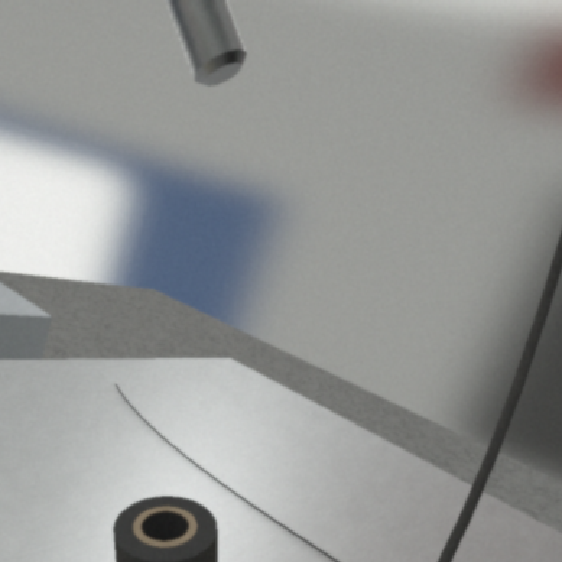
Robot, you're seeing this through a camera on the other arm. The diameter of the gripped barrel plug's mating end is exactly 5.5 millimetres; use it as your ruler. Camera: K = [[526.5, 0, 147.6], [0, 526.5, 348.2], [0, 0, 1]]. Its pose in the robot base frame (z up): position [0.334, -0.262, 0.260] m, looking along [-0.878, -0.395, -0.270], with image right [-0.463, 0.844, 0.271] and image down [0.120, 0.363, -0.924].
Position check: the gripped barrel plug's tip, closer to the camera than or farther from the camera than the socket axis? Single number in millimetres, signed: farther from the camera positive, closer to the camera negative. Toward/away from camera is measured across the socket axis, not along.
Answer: +1.1

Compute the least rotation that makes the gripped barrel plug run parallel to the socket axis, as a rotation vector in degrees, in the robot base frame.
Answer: [-23, 3, 5]

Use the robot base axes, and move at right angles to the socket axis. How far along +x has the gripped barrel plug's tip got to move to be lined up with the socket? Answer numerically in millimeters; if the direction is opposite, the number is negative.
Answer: +4.0

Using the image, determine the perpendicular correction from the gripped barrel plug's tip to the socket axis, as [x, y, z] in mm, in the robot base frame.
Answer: [4.0, -6.2, -2.5]

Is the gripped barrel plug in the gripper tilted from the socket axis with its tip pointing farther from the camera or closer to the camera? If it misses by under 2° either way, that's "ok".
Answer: closer

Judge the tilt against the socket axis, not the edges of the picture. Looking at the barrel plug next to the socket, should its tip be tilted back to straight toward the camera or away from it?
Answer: Its tip should be tilted back away from the camera.

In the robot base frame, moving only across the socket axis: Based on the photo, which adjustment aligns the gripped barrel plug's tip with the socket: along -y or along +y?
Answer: -y

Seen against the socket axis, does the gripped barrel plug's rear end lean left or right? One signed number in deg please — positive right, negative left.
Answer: -20

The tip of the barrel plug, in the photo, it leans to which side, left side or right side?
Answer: right
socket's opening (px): (165, 525)
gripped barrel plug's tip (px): (223, 75)
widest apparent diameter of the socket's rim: 48 px
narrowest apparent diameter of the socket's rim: 30 px
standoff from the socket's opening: 51.9 mm
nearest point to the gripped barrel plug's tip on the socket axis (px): (144, 78)
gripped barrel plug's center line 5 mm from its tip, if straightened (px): (222, 16)
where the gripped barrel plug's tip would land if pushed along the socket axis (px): (224, 520)
